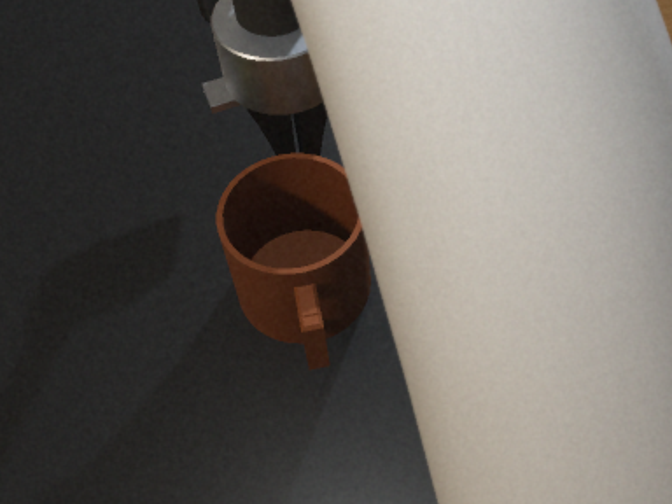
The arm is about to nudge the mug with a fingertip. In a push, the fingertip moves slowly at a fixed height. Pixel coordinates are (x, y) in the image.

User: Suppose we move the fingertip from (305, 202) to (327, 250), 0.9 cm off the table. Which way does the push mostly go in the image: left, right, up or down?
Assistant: down

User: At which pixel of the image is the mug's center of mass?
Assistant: (300, 263)

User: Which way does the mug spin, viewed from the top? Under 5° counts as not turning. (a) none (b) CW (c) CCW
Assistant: b
